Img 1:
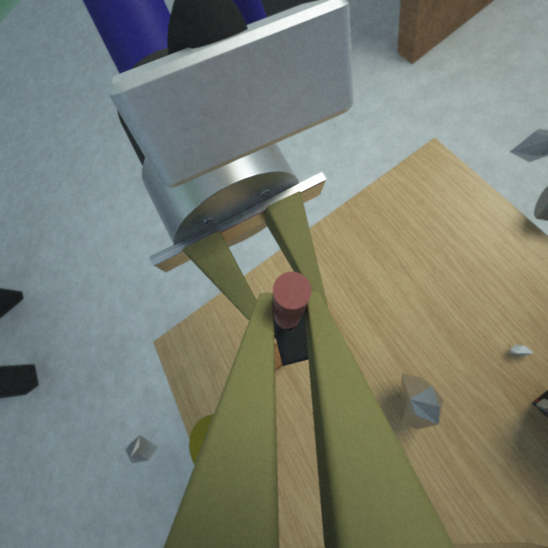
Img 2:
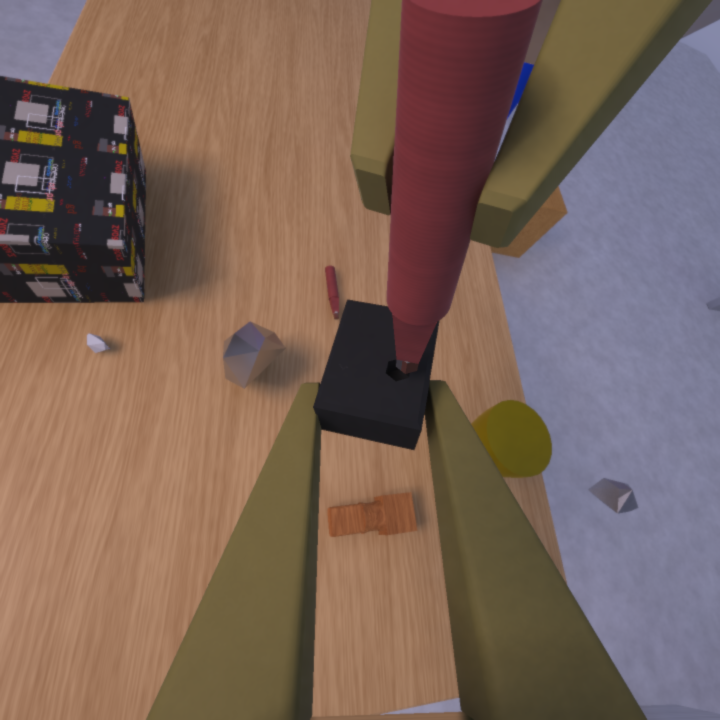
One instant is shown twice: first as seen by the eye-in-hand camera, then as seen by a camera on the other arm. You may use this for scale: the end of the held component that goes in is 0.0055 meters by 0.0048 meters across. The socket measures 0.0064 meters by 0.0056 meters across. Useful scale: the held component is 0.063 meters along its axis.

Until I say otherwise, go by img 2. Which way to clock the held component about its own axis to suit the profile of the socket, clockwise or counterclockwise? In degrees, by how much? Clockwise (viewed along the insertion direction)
0°
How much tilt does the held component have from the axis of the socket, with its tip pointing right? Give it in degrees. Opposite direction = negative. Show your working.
Tip at (407, 363)
50 mm back along its center line: (445, 145)
If it were straight, that would be at (445, 145)
The difference has a component of 0.0 px right
At about 9.29 px/mm, that's 0.0 / 9.29 = 0.0 mm
Its back end leans asin(0.0 / 50) = 0° that way
=> 0
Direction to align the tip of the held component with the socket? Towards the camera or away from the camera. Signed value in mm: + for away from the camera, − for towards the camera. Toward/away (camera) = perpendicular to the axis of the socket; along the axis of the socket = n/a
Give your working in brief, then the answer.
Tip at (407, 363), socket at (398, 369)
Gap along the axis ≈ 3.8 mm
Pushed straight in, it lands at (406, 371)
Its miss has a component of 0.9 px towards the camera
Scale that way ≈ 3.76 px/mm
Offset = 0.9 / 3.76 = 0.2 mm
=> 0.2
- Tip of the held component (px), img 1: (285, 324)
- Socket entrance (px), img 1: (288, 324)
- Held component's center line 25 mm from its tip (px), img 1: (287, 314)
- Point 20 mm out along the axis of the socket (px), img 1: (290, 317)
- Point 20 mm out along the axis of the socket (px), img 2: (404, 320)
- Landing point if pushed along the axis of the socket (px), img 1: (285, 325)
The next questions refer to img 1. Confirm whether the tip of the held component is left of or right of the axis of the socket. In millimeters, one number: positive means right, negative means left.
-1.8
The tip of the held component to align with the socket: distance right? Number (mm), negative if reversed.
1.8
